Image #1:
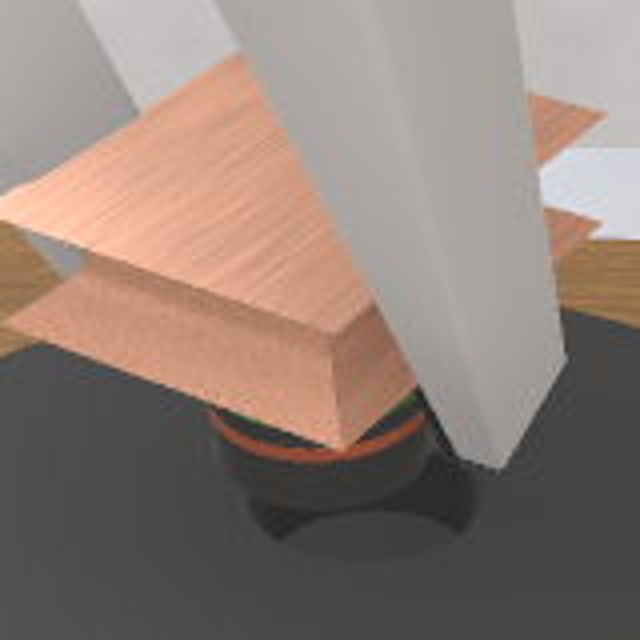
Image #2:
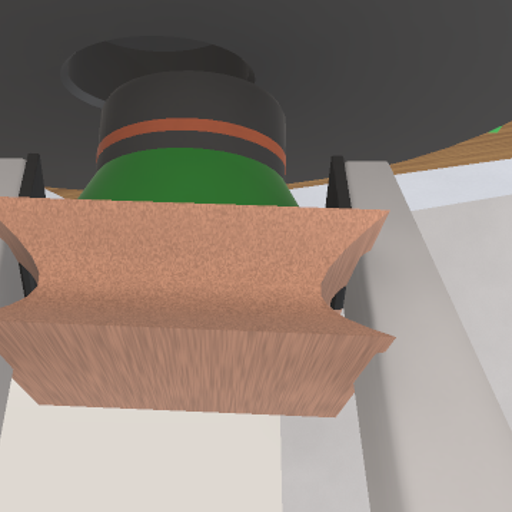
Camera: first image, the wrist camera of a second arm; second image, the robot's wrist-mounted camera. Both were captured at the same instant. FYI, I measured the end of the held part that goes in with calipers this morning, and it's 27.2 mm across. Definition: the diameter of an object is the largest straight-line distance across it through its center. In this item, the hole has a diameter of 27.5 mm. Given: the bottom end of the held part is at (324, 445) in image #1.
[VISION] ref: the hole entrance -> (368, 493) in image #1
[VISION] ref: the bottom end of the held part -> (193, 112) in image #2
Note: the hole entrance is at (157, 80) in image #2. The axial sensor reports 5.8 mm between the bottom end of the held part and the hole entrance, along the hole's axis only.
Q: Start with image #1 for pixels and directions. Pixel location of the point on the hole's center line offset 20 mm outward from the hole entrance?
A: (362, 351)
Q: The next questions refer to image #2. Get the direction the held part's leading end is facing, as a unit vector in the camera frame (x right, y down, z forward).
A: [0.05, -0.90, 0.43]
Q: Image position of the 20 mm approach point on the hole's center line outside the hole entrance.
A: (154, 207)
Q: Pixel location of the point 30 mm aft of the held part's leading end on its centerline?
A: (184, 312)
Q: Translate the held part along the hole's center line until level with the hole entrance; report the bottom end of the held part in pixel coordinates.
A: (194, 77)
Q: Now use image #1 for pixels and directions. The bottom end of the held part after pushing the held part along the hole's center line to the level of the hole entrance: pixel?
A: (327, 485)
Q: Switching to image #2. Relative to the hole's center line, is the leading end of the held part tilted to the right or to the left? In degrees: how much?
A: right, 2°
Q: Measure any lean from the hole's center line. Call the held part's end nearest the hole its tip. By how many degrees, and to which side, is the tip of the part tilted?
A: 2° to the right
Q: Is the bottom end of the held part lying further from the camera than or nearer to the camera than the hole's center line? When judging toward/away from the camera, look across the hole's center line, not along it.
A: nearer
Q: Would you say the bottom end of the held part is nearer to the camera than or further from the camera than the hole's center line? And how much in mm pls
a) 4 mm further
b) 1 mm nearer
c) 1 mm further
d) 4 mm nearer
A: b
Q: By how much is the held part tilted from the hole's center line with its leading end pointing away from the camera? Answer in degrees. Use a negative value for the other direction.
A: 4
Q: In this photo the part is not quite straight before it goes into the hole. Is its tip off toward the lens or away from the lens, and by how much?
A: Away from the lens, 4°
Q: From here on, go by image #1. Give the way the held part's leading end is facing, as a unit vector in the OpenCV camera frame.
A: [0.01, 0.77, 0.64]
